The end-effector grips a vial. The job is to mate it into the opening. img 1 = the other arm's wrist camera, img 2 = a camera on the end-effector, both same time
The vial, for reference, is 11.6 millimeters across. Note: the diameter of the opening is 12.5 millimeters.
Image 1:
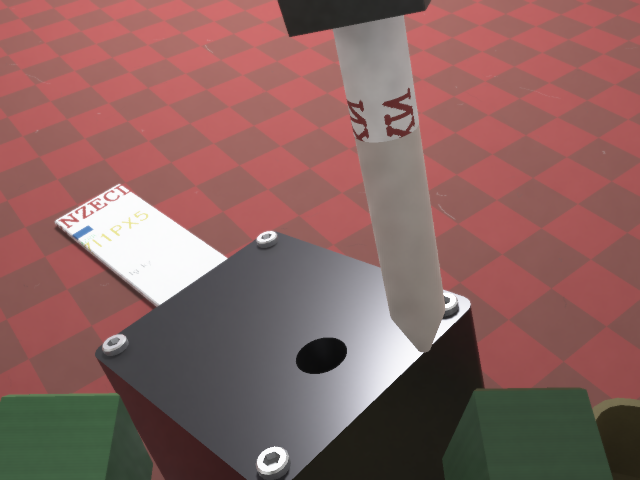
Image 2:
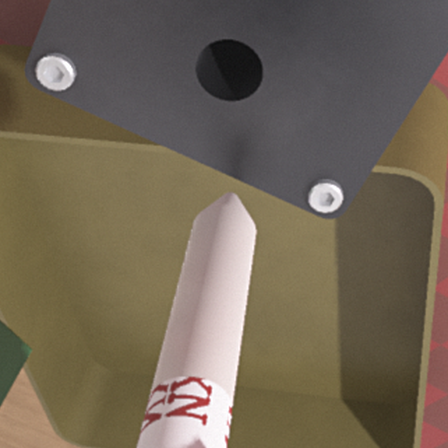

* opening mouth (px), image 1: [321, 355]
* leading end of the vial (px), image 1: [424, 348]
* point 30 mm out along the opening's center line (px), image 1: [286, 250]
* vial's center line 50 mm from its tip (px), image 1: [387, 137]
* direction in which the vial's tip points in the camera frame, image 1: [0.21, 0.84, 0.50]
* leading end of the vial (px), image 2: [230, 198]
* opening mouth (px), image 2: [229, 70]
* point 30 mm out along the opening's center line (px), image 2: [204, 150]
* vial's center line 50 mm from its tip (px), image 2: [192, 396]
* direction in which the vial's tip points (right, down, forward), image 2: [-0.02, -0.50, 0.87]
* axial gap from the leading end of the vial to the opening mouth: 3.8 mm
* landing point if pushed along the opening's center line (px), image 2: [232, 188]
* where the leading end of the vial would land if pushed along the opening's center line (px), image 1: [426, 360]

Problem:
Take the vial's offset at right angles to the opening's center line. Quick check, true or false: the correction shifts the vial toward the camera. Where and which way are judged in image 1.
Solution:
False

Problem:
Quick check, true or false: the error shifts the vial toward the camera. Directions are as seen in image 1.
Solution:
True
